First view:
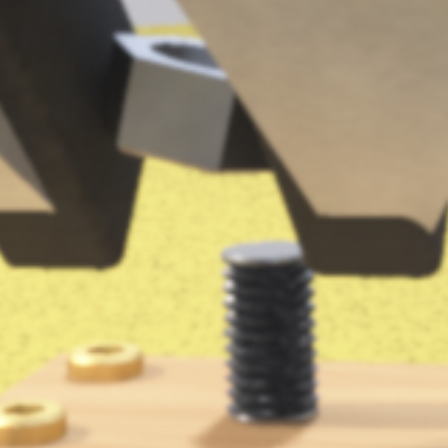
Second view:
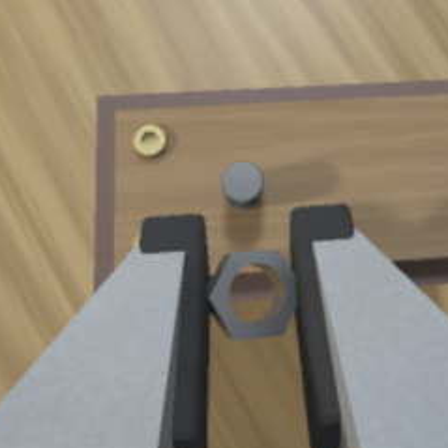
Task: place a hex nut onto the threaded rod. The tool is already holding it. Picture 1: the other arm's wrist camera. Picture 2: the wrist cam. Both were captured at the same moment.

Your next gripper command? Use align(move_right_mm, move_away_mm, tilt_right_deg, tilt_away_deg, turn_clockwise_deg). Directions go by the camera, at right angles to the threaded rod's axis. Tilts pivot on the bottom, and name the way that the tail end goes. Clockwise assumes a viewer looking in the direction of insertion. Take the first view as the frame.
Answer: align(4.0, 14.6, -14, 5, 0)
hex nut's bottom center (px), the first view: [192, 149]
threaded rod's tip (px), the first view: [266, 249]
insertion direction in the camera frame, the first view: [0.06, 0.98, 0.18]
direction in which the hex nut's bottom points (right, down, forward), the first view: [-0.17, 0.94, 0.28]
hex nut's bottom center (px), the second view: [247, 293]
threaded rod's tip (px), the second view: [242, 180]
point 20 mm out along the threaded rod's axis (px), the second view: [237, 152]
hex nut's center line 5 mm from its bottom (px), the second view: [257, 293]
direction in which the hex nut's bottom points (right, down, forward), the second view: [-0.35, 0.27, 0.90]
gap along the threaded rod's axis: 8.4 mm
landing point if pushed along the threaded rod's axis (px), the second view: [248, 293]
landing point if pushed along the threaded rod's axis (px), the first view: [199, 301]
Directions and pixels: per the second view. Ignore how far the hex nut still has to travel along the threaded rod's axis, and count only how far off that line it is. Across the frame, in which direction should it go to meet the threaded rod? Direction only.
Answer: left
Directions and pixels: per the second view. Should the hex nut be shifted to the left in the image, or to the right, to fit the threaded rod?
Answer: It should be shifted to the left.
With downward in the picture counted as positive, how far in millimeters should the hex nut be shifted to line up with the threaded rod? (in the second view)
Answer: -15.1 mm
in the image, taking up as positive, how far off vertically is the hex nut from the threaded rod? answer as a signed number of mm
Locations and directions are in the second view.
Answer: -15.1 mm
